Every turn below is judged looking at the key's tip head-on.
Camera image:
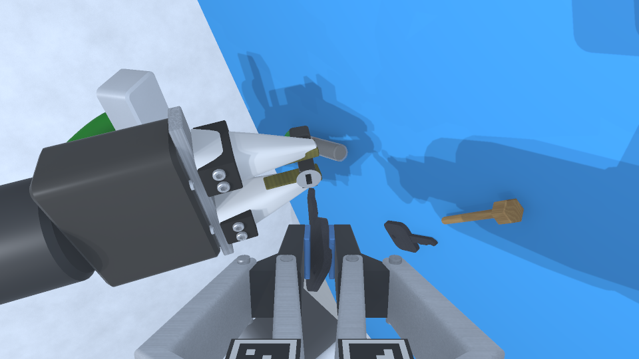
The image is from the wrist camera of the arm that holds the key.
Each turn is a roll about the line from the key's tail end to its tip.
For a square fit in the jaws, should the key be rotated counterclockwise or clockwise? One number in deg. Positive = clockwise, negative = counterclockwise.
16.9
